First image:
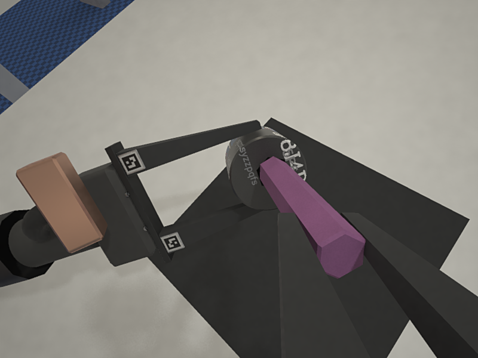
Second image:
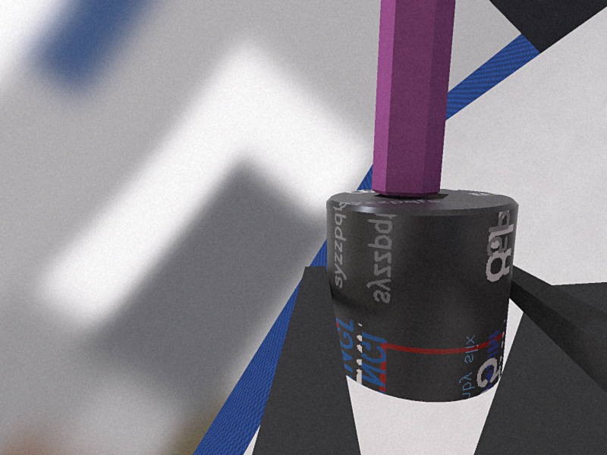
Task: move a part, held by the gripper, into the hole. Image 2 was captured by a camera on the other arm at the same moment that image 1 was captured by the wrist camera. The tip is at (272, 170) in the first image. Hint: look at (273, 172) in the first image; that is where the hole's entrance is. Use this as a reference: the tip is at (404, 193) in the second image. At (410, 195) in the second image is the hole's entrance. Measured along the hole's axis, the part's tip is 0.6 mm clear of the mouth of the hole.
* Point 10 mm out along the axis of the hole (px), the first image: (276, 176)
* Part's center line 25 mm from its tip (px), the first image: (281, 181)
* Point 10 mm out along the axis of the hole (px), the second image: (412, 165)
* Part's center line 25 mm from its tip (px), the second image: (409, 117)
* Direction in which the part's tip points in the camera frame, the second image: [-0.01, 0.98, 0.18]
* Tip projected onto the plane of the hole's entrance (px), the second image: (404, 195)
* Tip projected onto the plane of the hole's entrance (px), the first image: (272, 170)

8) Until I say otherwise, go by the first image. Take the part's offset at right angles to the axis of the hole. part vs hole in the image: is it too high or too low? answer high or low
high

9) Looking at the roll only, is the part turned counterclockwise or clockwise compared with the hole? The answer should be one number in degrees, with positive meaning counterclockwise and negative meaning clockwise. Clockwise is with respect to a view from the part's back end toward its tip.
-18.7

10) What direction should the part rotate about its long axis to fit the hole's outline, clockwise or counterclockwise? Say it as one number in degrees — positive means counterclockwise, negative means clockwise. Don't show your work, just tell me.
18.7

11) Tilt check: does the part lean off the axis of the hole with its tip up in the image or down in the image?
Up

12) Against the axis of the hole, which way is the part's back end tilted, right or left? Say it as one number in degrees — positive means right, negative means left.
1.8

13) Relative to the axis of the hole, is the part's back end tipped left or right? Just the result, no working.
Right

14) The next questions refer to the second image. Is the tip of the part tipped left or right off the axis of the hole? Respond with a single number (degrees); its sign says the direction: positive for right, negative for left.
-1.7
